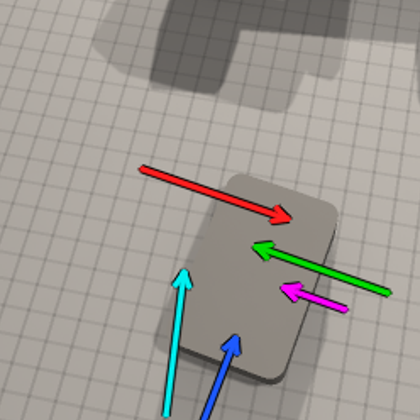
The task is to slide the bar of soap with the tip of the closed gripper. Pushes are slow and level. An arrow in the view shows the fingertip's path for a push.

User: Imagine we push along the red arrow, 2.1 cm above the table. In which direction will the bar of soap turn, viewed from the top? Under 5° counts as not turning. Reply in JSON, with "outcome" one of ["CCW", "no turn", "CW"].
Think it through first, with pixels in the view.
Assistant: The push goes from [142, 169] to [287, 219].
In the view, it goes mostly right.
The center of mass is at [255, 277].
The push's line passes above the center of mass.
Pushing right, above the center of mass, turns it clockwise.
Answer: {"outcome": "CW"}
